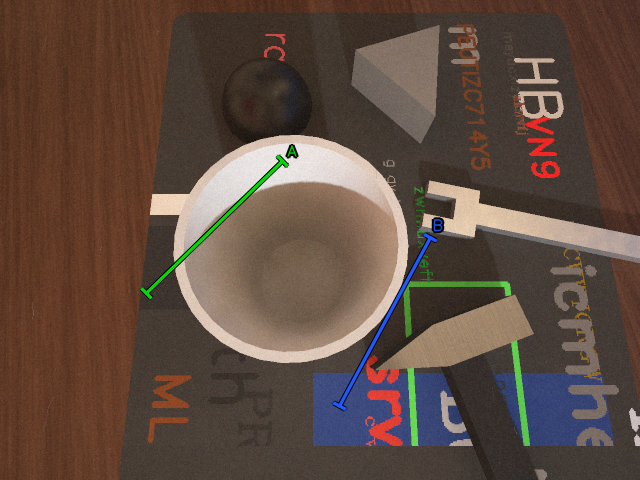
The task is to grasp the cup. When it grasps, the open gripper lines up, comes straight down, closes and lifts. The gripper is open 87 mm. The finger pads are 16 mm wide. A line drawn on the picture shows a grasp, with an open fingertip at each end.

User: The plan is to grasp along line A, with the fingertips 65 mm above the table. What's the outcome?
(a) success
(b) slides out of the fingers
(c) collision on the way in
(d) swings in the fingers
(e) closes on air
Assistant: b
